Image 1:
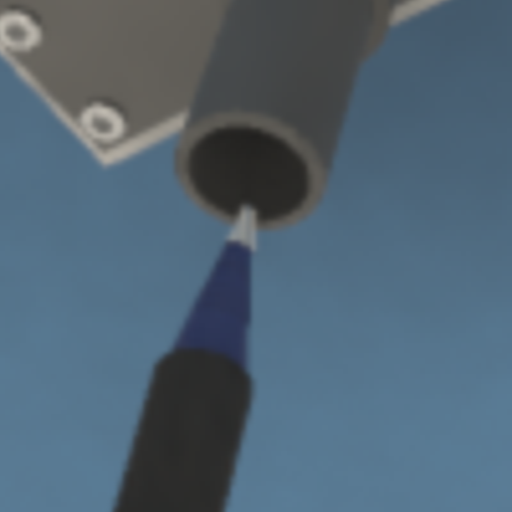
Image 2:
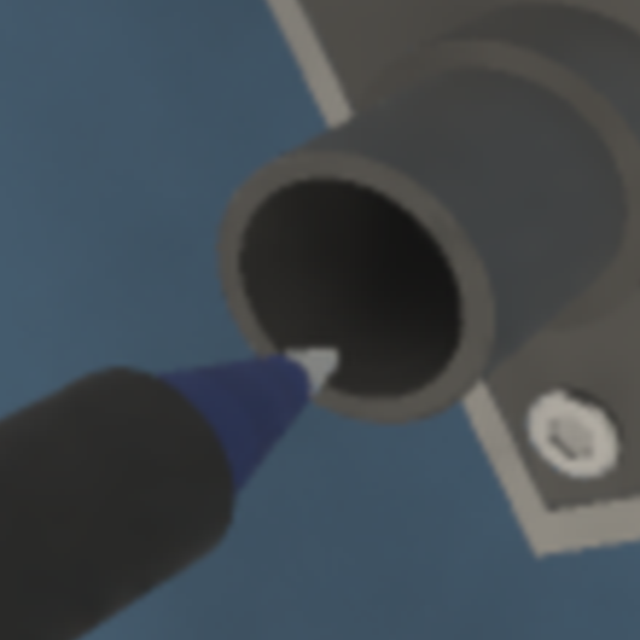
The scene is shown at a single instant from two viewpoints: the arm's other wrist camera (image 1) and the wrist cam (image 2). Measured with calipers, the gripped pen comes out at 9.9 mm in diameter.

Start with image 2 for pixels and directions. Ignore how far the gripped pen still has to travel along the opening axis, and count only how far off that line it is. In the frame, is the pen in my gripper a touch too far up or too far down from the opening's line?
down
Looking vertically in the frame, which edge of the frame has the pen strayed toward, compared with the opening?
The bottom edge
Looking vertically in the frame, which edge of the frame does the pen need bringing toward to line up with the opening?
The top edge
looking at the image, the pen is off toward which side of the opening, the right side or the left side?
the right side
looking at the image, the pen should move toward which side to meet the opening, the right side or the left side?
the left side
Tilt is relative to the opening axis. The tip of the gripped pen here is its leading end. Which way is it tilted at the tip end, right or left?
right
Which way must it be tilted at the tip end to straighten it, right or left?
left
